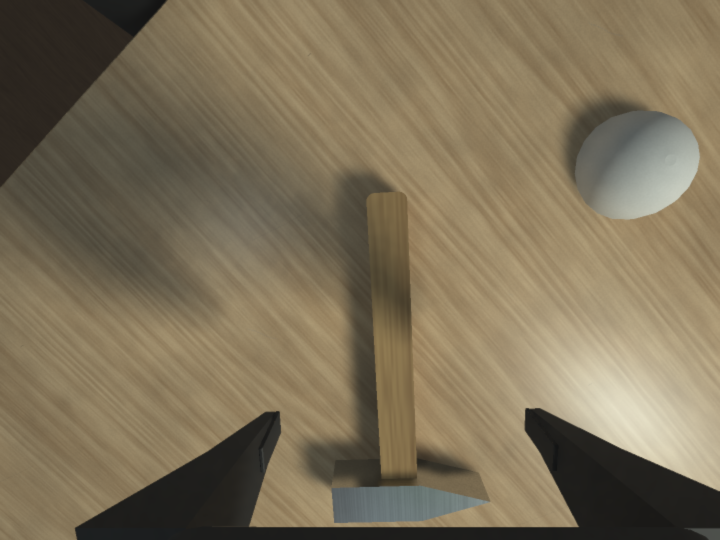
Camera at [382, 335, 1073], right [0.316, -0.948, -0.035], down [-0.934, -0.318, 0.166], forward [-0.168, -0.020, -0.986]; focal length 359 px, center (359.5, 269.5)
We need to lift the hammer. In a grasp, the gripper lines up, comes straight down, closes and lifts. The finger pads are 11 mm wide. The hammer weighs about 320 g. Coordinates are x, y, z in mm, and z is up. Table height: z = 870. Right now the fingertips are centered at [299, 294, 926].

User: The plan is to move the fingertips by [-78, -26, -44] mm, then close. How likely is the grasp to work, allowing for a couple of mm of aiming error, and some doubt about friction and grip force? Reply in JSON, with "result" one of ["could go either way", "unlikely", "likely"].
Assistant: {"result": "could go either way"}
